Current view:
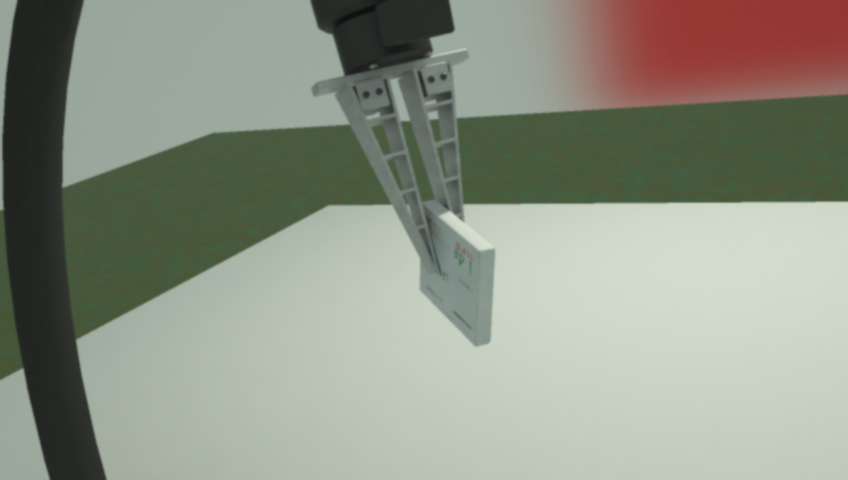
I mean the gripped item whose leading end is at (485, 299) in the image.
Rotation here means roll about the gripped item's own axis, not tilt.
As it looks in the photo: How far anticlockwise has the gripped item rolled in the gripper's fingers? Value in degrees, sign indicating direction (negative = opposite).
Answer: -6
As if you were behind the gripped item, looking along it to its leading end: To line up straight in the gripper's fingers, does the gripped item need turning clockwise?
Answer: yes
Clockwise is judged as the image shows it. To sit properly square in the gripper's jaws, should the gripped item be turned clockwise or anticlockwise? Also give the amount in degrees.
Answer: anticlockwise, 6°
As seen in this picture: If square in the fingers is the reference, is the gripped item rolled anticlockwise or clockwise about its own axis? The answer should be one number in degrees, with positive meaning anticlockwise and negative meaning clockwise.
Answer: -6
